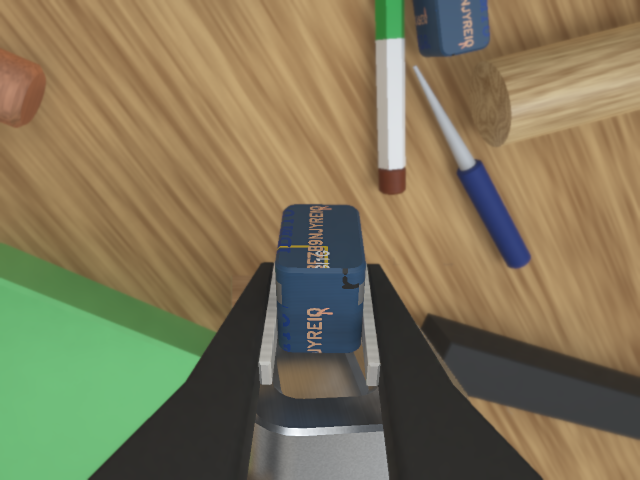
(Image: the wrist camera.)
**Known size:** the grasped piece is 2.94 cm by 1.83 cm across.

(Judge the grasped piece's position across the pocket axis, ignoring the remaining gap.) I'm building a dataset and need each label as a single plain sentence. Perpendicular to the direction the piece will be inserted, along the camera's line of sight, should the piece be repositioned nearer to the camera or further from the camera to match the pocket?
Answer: It should be repositioned nearer to the camera.
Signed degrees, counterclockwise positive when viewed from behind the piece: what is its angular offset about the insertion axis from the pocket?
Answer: -10
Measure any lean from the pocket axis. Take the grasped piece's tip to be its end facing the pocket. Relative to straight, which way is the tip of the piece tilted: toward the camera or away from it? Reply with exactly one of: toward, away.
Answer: away
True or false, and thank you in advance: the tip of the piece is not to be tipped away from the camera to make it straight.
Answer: True
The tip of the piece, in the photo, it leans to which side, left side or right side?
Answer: right
